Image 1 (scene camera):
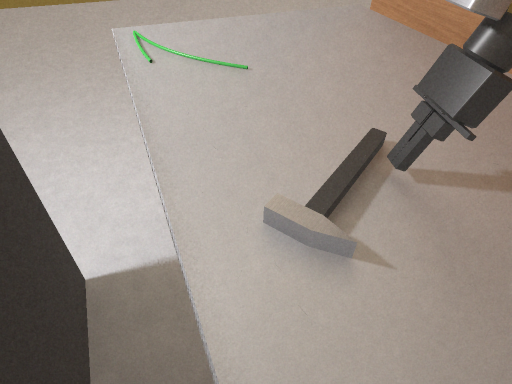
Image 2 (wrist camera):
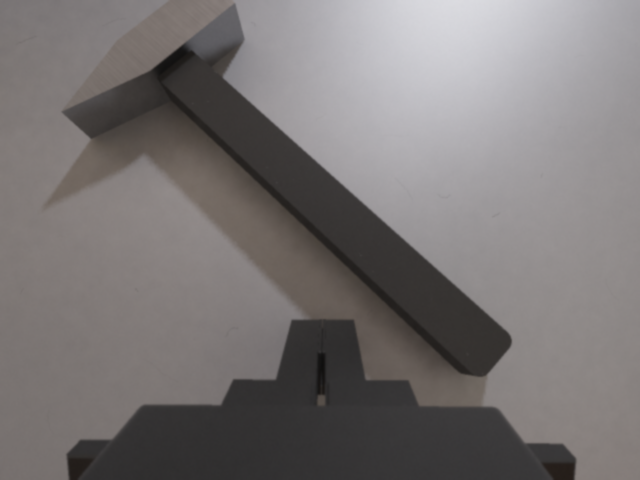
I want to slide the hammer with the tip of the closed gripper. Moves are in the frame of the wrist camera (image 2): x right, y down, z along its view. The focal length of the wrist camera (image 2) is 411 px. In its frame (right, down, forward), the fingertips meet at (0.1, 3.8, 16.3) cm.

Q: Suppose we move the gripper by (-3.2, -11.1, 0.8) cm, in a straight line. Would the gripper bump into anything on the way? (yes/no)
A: no

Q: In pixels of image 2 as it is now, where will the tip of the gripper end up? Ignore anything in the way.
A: (246, 63)

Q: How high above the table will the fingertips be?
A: 3.5 cm

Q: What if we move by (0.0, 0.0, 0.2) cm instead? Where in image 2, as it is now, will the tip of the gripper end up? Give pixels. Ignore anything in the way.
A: (322, 335)

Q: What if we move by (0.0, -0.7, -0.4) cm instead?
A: (322, 321)

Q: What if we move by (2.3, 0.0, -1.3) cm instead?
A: (387, 344)

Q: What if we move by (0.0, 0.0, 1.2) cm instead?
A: (322, 329)

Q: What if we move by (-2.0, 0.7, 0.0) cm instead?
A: (273, 355)
